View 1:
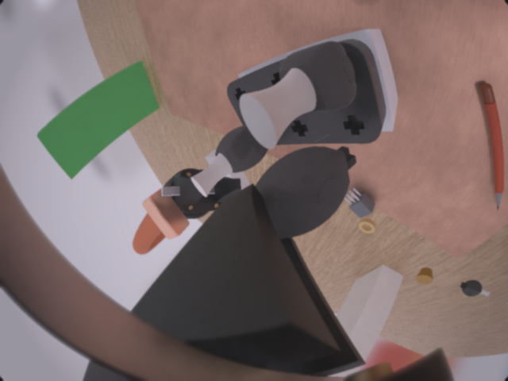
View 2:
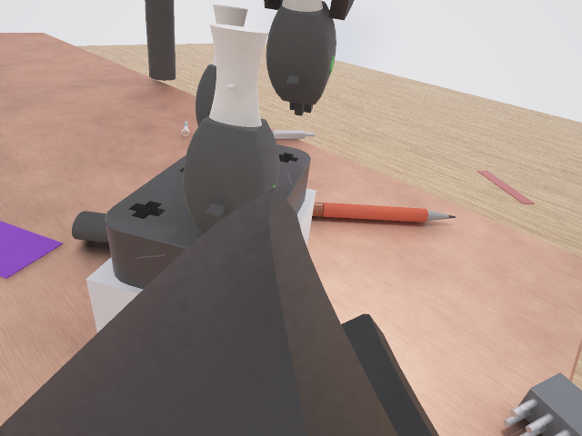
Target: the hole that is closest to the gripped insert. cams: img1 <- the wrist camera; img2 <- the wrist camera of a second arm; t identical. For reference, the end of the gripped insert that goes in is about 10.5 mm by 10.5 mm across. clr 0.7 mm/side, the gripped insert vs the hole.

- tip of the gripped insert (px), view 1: [347, 156]
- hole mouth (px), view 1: [353, 125]
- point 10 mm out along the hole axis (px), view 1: [348, 133]
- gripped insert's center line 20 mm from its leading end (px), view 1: [317, 179]
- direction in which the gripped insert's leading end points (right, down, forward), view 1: [0.82, -0.55, 0.16]
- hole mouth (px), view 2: [286, 157]
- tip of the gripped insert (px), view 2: [301, 109]
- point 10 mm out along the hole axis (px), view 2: [288, 138]
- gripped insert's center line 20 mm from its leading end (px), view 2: [301, 71]
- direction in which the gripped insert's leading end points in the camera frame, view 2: [0.01, 0.63, 0.78]
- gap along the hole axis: 24.9 mm
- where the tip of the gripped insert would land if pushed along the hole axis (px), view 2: [295, 157]
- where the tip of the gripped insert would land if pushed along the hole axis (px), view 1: [360, 131]
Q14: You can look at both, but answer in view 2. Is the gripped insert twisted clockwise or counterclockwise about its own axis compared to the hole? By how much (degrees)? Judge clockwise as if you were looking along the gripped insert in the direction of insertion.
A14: 0°
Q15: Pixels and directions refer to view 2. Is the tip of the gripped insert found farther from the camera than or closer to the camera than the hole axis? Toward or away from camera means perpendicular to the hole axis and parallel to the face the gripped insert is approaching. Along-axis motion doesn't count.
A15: farther
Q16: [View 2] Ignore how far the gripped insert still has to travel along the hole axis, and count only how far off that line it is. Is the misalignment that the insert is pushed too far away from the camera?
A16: Yes
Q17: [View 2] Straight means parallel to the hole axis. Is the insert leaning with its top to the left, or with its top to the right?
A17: Top to the left
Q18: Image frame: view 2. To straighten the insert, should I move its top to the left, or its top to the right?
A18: Top to the right
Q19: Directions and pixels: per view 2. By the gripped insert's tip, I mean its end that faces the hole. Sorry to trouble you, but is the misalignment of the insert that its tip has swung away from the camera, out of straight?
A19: Yes
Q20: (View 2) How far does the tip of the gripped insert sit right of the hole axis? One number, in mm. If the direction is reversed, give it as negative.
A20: 4.6
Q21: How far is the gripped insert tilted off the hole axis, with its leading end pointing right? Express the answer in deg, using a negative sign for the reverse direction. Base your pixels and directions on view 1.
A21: 18
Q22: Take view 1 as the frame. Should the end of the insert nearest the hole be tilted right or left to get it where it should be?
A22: left
